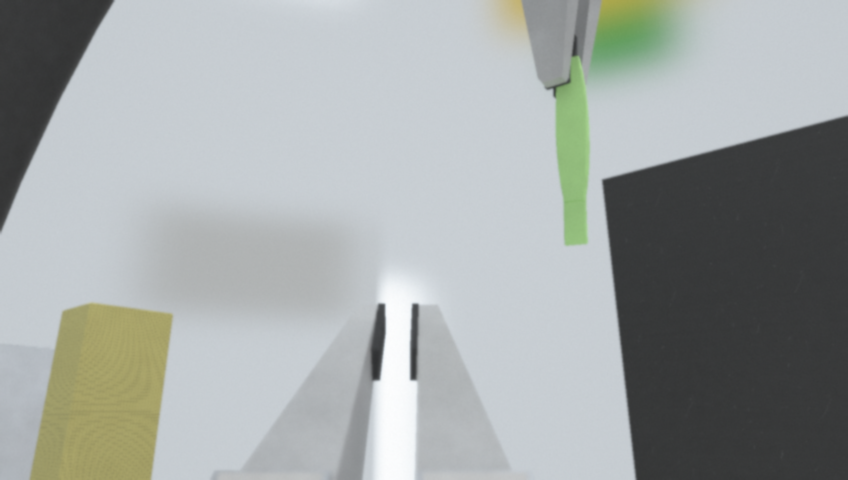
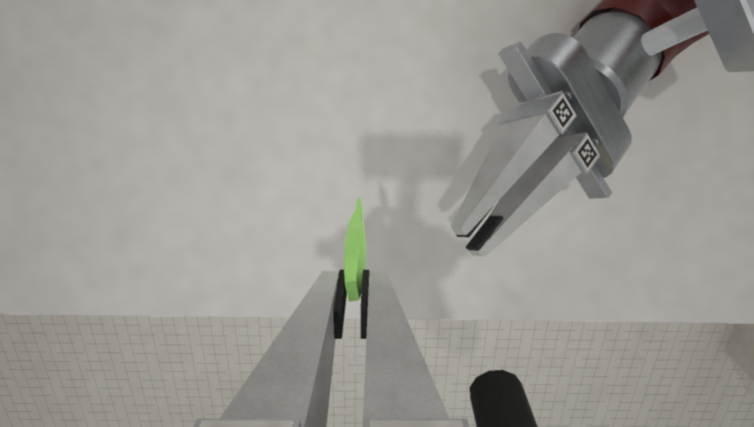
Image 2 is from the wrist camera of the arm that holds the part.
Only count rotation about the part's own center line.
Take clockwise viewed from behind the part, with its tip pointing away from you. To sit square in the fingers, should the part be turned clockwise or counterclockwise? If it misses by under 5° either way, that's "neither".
clockwise
